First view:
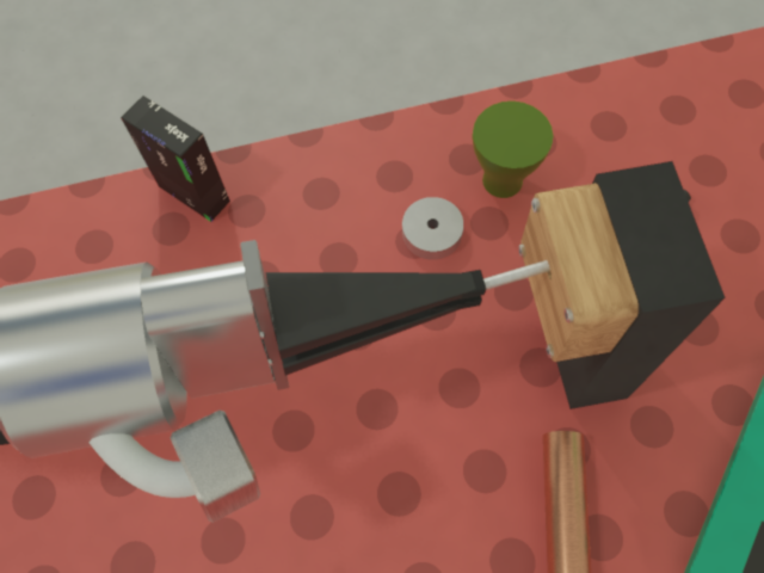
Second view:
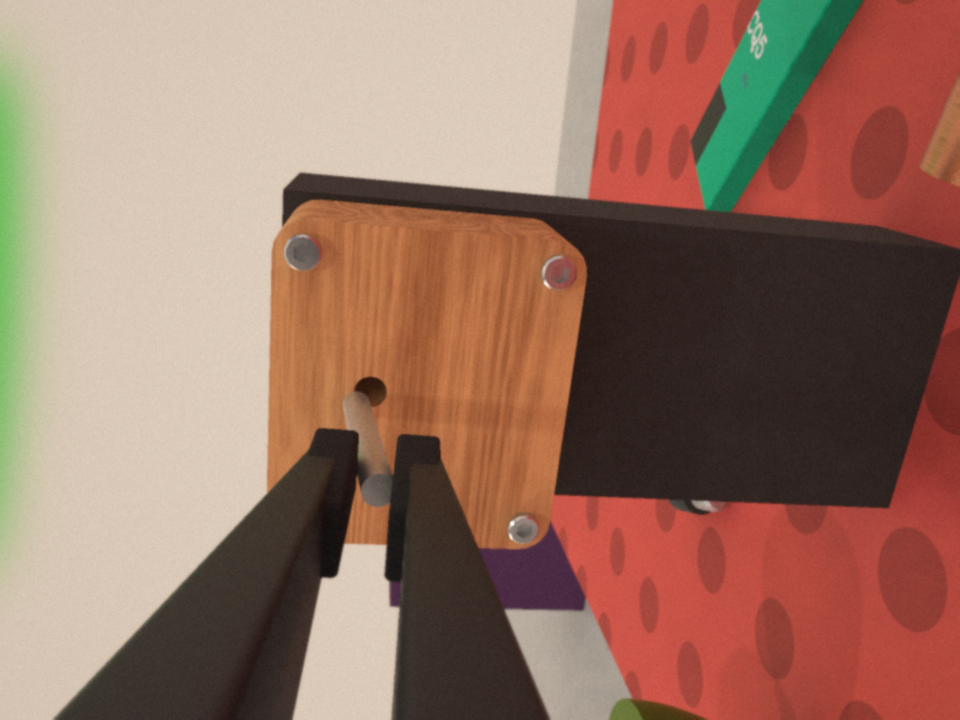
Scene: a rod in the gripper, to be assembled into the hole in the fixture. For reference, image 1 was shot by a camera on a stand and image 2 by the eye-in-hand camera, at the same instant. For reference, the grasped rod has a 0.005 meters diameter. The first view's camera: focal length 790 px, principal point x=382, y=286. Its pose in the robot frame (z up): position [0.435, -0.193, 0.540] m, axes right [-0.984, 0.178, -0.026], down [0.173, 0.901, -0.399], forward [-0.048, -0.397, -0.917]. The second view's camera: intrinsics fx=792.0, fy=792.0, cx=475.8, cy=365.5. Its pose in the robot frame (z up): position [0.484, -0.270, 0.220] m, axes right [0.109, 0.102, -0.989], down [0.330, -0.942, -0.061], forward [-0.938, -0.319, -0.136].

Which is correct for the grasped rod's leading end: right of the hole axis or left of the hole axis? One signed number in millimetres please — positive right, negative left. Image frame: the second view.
-2.5
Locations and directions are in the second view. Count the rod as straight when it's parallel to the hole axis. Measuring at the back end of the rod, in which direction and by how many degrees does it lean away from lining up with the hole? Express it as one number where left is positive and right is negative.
-6°
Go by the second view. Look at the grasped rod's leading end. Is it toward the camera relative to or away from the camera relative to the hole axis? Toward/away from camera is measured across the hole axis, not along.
away
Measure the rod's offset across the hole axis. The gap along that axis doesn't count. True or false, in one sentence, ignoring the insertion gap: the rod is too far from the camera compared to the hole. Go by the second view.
True, it is too far from the camera.
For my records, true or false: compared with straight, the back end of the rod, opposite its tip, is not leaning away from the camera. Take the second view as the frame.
True
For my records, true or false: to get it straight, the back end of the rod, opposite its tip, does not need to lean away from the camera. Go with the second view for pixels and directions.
False
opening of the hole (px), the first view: x=549, y=272
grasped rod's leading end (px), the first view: x=547, y=265
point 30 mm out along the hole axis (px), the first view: x=483, y=284
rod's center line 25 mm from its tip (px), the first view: x=493, y=281
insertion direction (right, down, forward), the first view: [0.98, -0.17, 0.05]
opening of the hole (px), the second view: x=370, y=392
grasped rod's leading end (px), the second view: x=356, y=404
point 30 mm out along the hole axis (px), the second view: x=367, y=463
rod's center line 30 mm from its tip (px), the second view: x=371, y=464
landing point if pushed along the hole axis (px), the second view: x=356, y=403
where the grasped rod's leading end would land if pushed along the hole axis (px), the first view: x=548, y=265
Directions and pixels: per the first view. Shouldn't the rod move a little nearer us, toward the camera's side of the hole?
No
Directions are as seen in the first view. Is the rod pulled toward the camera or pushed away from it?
pulled
